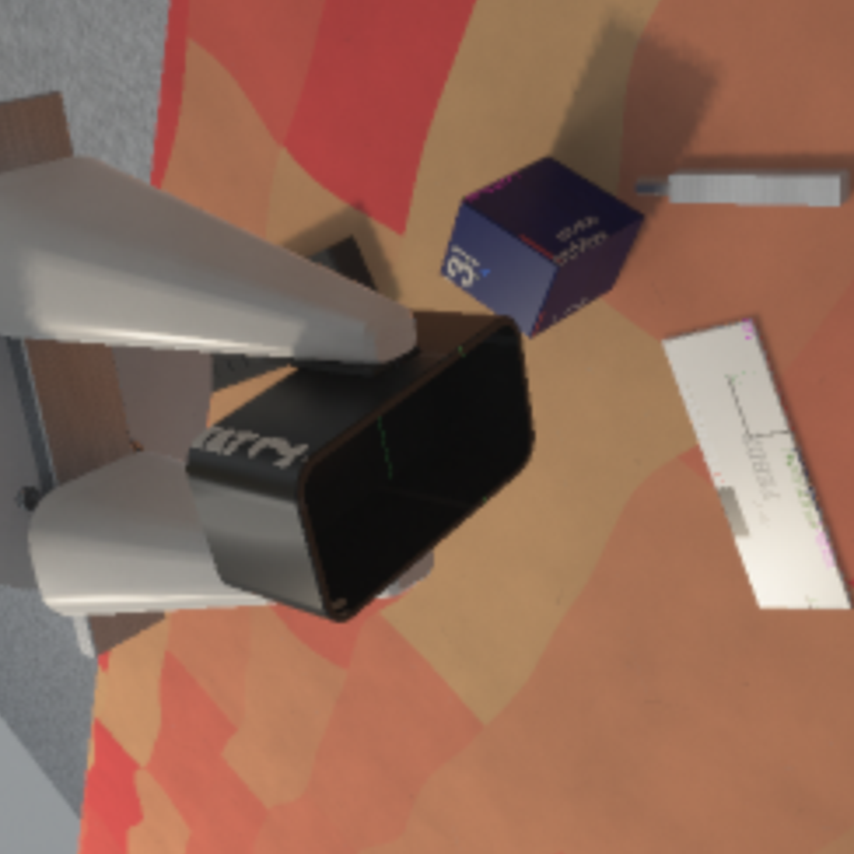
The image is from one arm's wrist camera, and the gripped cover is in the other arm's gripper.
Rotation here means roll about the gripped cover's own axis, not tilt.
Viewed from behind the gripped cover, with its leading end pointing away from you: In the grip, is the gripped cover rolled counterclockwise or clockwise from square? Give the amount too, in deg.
clockwise, 8°
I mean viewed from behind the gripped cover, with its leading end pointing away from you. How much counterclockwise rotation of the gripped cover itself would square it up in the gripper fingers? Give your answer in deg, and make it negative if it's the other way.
8
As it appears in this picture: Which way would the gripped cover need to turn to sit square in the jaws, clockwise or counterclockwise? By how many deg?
clockwise, 8°
